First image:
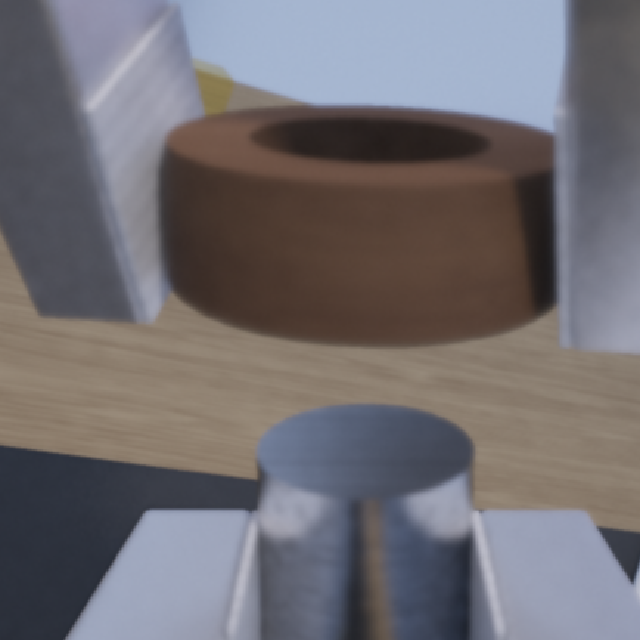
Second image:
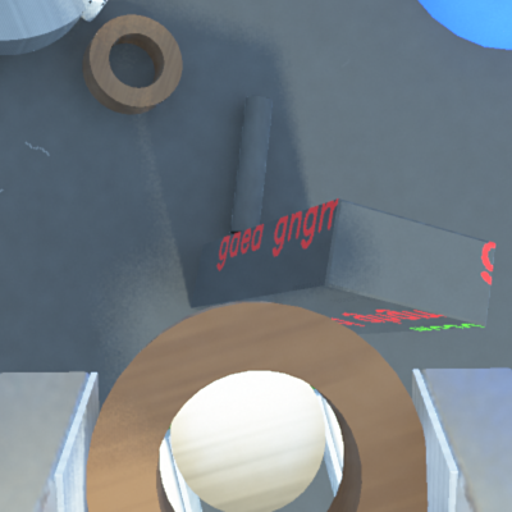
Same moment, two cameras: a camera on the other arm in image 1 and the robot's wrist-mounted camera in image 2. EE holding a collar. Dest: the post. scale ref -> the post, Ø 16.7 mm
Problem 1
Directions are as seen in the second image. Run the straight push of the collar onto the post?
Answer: Yes. It's lined up and straight, so guide it straight on.
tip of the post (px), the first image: (365, 447)
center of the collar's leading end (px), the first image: (365, 276)
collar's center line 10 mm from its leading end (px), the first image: (370, 142)
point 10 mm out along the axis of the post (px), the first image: (365, 323)
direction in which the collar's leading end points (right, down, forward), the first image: [-0.03, 0.96, 0.27]
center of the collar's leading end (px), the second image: (252, 456)
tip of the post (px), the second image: (248, 434)
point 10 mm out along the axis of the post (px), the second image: (250, 448)
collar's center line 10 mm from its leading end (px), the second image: (259, 476)
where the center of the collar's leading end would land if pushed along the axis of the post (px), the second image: (248, 435)
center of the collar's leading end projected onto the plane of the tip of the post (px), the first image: (365, 448)

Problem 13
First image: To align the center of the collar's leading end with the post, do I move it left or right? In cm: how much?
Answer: 0.00 cm
